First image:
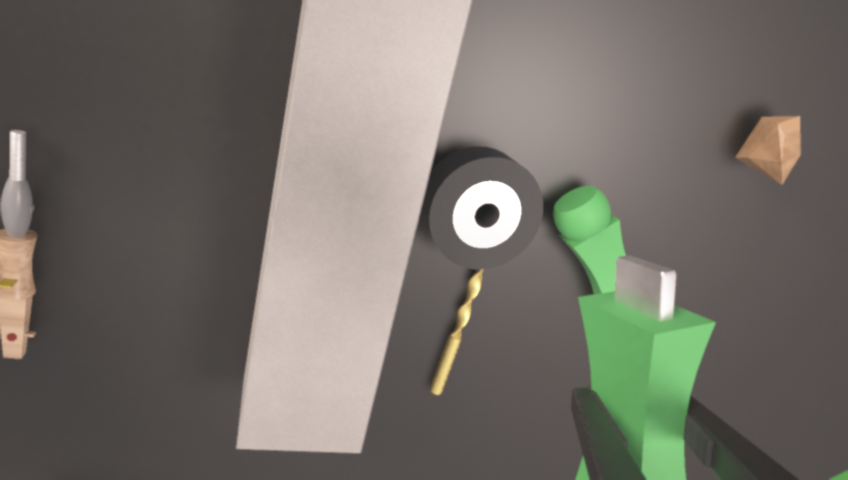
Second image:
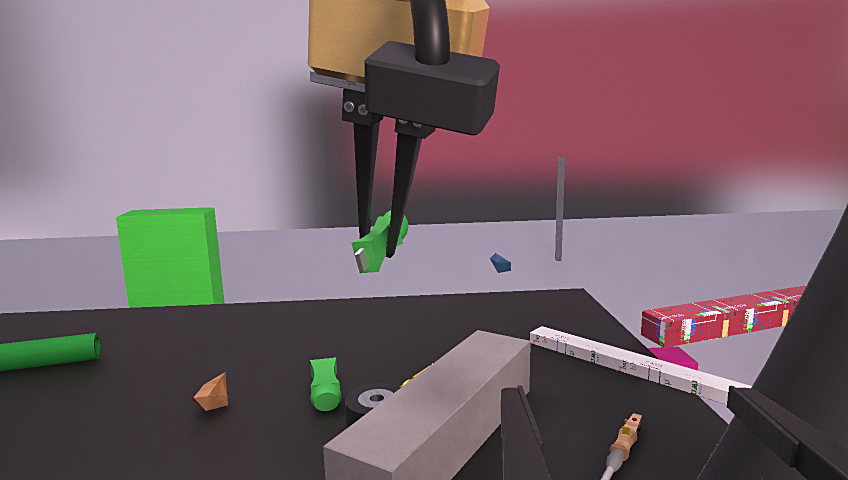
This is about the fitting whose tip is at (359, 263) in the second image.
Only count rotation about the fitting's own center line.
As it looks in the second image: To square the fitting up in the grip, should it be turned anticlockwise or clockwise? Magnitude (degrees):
Clockwise, 21°
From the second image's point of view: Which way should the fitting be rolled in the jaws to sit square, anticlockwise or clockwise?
Clockwise
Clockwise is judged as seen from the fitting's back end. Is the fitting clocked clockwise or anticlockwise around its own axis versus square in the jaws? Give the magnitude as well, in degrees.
Clockwise, 21°
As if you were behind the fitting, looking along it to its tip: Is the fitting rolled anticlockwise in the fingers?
No
